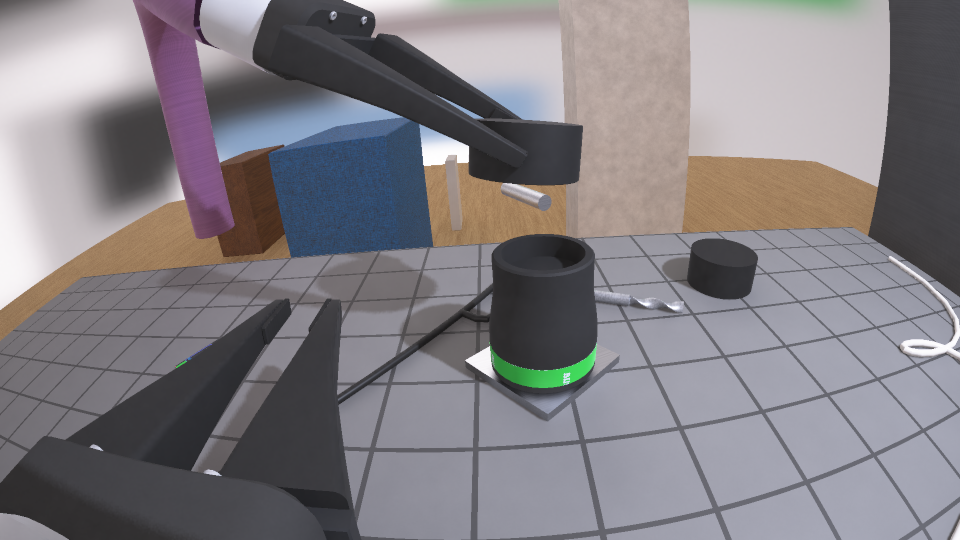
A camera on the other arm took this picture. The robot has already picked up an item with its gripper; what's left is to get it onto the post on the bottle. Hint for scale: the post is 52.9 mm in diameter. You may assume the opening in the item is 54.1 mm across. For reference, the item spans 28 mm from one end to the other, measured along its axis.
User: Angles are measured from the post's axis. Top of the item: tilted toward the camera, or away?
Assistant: Away
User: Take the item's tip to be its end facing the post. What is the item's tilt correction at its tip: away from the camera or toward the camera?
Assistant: The tip needs 4° away from the camera.
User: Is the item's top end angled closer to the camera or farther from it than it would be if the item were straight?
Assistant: It's angled farther from the camera.
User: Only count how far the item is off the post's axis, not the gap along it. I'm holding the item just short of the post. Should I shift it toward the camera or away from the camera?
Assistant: I should shift it toward the camera.
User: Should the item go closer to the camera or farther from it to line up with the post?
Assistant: Closer
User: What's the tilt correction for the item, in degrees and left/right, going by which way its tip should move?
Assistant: 6° right
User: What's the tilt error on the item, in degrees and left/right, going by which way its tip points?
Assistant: 6° left
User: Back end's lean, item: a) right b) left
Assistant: a
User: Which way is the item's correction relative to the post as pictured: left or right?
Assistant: Right
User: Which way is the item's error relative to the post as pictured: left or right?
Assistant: Left
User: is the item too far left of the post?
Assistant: yes
